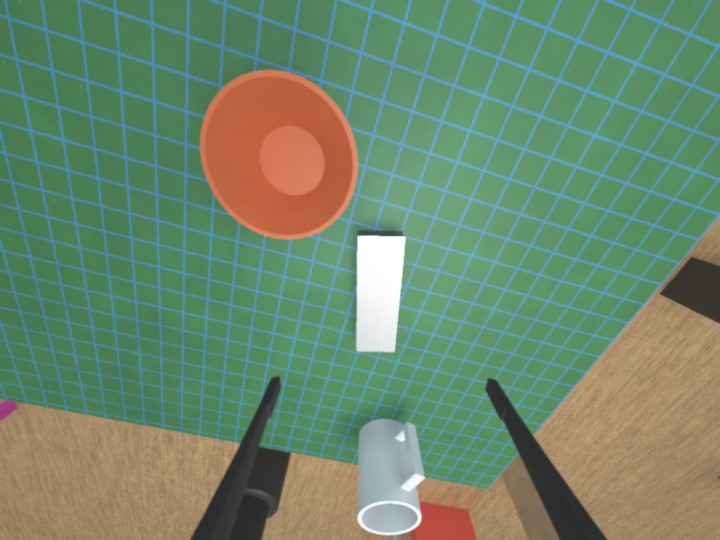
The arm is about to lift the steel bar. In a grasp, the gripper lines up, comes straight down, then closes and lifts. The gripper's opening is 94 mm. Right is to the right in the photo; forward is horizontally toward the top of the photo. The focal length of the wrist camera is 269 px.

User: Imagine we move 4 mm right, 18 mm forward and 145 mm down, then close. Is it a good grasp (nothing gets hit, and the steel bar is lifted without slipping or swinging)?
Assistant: No
